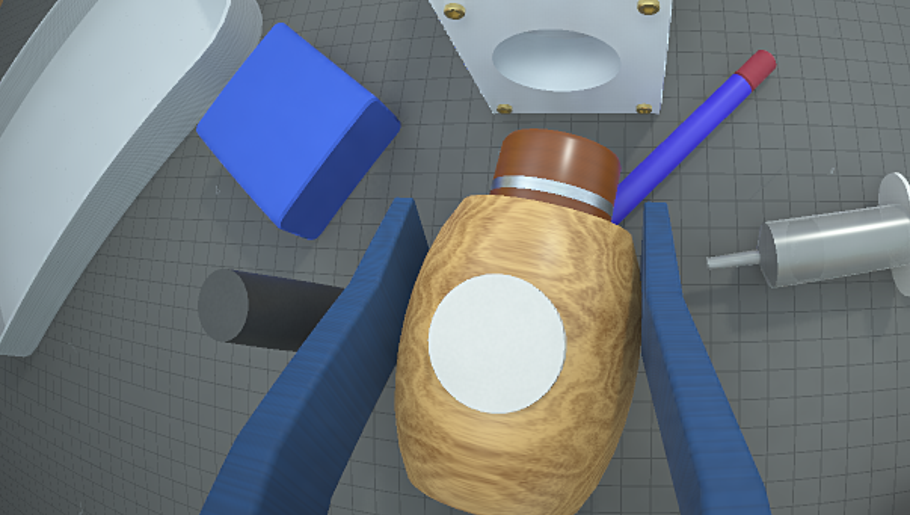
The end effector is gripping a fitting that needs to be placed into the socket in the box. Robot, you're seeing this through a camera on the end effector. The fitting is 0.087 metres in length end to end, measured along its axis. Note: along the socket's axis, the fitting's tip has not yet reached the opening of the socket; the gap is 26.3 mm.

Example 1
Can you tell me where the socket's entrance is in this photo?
x=556, y=63
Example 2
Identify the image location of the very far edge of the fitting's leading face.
x=561, y=168
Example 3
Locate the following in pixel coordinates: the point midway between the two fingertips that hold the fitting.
x=529, y=235
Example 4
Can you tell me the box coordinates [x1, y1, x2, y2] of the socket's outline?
[492, 29, 620, 91]
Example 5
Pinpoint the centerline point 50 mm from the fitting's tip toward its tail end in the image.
x=521, y=344
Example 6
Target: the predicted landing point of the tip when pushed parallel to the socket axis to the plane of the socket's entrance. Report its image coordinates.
x=568, y=62
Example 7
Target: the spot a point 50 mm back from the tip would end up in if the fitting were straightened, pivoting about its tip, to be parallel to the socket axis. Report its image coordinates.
x=554, y=349
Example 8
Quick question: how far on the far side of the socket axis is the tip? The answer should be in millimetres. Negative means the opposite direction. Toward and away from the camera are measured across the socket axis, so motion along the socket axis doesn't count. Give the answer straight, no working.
-1.0
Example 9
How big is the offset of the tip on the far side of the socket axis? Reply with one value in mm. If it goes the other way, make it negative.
-1.0
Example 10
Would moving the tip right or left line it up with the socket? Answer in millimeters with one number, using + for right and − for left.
-3.2
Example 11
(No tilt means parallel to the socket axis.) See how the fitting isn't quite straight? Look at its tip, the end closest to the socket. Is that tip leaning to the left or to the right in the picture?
Right
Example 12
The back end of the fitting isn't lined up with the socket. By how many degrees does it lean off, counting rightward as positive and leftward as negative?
-9°
